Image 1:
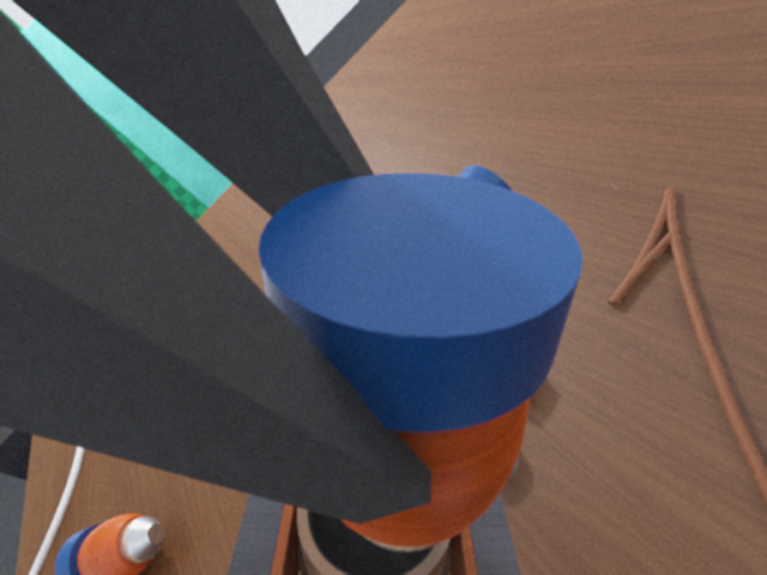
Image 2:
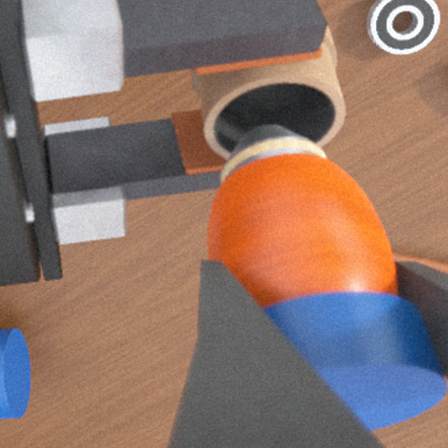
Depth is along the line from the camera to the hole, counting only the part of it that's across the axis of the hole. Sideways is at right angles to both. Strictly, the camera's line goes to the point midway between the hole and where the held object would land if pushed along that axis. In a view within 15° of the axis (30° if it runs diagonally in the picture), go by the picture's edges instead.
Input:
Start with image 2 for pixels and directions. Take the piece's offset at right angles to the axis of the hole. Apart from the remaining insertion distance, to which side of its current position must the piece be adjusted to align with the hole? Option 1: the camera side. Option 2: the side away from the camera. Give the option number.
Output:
1

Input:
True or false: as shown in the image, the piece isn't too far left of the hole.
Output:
False

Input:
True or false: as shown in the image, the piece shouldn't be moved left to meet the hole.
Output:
True

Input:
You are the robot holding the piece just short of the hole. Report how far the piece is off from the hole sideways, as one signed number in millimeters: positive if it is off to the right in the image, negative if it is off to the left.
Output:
-2.9 mm

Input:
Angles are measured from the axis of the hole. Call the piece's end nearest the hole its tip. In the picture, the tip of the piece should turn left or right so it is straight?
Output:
right
